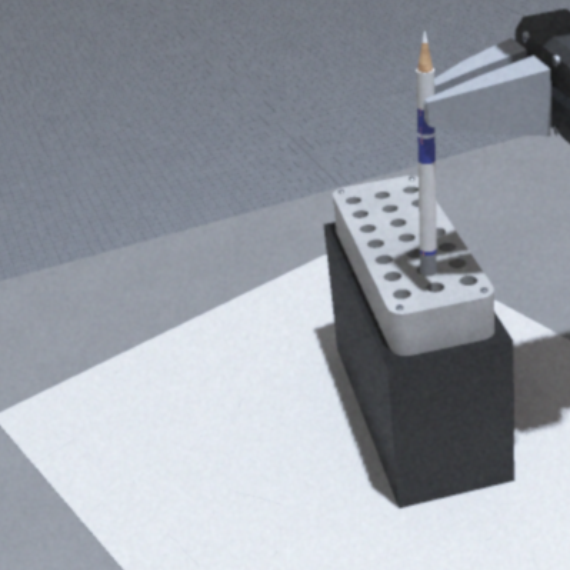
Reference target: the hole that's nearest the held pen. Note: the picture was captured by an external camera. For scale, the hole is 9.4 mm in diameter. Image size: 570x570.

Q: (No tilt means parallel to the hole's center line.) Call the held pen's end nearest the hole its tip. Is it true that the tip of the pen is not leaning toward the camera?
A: No

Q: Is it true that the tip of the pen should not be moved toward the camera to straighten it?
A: Yes

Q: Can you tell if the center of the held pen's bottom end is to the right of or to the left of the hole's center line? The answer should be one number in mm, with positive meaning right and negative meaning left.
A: -3.0

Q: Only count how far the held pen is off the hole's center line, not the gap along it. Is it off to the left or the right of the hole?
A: left

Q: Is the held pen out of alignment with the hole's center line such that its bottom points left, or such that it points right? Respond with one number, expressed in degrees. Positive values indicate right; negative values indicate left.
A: -2

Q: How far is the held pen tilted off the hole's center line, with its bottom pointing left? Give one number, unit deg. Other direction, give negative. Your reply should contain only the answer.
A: 2
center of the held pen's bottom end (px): (428, 273)
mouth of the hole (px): (435, 287)
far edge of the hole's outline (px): (435, 282)
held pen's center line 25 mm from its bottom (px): (427, 229)
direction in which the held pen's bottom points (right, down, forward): [0.04, 0.88, 0.47]
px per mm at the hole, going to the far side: 1.1
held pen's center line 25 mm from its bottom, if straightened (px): (426, 229)
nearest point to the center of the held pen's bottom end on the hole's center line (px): (434, 271)
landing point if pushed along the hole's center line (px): (429, 288)
